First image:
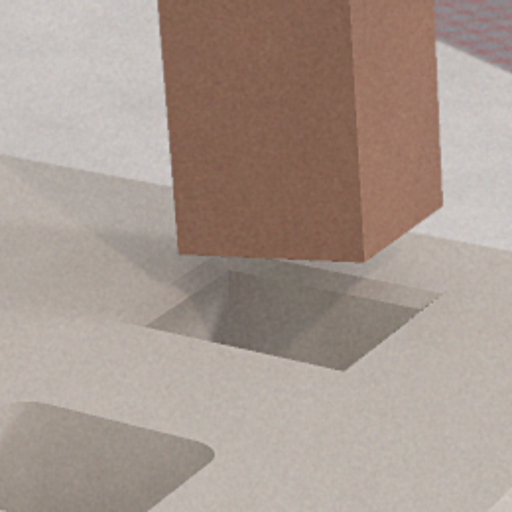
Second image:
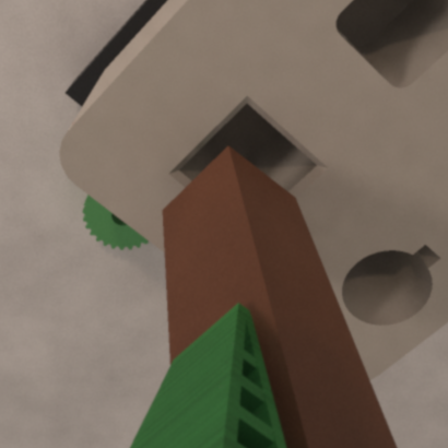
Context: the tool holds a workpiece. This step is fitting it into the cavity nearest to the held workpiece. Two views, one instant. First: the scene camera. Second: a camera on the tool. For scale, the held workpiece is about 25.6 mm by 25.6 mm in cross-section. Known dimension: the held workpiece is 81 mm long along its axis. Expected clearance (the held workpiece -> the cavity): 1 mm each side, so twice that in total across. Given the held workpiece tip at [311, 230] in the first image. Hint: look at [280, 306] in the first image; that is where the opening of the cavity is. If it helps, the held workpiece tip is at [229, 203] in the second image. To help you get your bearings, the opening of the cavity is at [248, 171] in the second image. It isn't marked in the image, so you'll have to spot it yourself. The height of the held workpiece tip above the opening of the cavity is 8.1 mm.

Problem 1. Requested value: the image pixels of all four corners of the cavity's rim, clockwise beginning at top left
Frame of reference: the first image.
[135, 318], [230, 256], [423, 295], [336, 363]
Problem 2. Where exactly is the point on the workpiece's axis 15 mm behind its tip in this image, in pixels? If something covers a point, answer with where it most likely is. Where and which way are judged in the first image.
[304, 117]
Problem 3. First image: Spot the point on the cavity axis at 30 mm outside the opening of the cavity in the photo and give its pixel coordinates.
[297, 80]
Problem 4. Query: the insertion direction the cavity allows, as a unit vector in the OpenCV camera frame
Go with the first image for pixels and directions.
[0.01, 0.90, 0.44]
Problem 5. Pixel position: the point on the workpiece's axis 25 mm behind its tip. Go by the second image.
[244, 267]
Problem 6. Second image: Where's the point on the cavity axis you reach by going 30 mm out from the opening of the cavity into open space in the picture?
[256, 230]
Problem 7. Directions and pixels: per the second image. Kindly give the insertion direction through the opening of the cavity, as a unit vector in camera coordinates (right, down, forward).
[-0.01, -0.34, 0.94]
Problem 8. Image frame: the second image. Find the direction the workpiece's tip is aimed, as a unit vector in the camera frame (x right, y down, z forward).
[-0.12, -0.44, 0.89]
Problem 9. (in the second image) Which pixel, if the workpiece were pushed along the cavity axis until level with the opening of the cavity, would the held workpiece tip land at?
[228, 189]
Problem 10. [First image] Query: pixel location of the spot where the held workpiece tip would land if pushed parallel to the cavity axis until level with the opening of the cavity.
[306, 288]
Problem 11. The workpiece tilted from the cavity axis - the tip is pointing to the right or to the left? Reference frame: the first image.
right
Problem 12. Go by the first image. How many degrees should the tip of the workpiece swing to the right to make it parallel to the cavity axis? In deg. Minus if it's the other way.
-8
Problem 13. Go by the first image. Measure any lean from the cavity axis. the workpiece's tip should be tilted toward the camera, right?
no
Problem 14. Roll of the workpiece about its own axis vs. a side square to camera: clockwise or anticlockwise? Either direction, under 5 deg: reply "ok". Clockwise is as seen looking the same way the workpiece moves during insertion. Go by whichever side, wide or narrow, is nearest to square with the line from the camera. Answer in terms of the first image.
clockwise
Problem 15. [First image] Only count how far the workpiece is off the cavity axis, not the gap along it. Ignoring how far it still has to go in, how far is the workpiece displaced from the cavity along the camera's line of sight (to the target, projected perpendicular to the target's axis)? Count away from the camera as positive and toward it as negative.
+7.1 mm
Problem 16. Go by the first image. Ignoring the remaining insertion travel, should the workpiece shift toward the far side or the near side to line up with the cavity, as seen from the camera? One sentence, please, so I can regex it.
It should shift toward the near side.
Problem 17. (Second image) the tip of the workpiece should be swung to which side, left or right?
right
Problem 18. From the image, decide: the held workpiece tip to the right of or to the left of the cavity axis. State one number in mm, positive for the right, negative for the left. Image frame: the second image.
-6.0
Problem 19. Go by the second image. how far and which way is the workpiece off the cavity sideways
6.0 mm left
